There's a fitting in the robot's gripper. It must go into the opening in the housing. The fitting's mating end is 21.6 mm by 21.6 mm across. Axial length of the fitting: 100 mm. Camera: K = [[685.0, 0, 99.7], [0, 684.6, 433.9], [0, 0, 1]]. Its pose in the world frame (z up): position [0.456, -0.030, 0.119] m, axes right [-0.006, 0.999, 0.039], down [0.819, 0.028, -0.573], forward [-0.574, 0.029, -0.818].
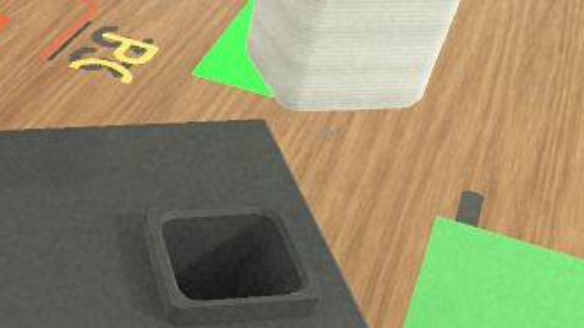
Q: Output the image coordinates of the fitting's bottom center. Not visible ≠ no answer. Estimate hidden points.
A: (328, 77)
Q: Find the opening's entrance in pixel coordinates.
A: (230, 250)
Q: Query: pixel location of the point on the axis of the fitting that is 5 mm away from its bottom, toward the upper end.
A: (338, 41)
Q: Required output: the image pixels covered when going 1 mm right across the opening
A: 5.6
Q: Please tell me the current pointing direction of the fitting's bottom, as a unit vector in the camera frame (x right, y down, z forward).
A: [-0.04, 0.63, 0.78]
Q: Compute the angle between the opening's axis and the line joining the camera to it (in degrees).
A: 51.4
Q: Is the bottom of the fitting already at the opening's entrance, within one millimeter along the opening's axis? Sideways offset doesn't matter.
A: no
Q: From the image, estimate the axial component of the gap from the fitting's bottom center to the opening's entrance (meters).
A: 0.0287
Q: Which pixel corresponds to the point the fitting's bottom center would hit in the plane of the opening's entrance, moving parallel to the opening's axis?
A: (279, 232)
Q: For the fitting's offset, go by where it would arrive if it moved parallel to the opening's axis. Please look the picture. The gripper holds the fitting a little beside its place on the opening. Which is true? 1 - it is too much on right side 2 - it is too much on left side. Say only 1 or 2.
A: 1
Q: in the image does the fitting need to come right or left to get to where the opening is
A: left
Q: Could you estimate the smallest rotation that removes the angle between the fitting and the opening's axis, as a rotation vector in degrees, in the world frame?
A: [0, 4, 0]
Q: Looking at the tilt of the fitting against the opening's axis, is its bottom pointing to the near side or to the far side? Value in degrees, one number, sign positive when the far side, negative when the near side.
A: -3.8
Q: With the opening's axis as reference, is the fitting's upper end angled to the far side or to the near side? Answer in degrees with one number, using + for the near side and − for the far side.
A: -3.8
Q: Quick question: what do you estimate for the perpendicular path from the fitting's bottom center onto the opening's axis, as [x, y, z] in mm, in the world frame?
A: [5.6, -9.7, 0.0]
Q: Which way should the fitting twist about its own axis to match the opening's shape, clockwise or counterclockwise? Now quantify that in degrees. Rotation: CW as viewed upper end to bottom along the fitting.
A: 0.0°
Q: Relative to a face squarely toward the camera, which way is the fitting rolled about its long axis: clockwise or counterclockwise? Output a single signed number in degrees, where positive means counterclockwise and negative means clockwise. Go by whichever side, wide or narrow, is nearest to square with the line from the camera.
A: 27.0
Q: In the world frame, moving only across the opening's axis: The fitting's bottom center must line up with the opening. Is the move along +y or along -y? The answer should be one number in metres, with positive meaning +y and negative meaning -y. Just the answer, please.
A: -0.0097
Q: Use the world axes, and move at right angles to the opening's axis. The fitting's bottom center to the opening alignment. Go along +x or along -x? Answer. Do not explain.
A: +x
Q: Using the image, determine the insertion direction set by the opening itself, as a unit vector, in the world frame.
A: [0.00, 0.00, -1.00]
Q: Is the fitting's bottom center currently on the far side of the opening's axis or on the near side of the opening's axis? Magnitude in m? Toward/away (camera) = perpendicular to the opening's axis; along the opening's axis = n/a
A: 0.0082 m to the far side
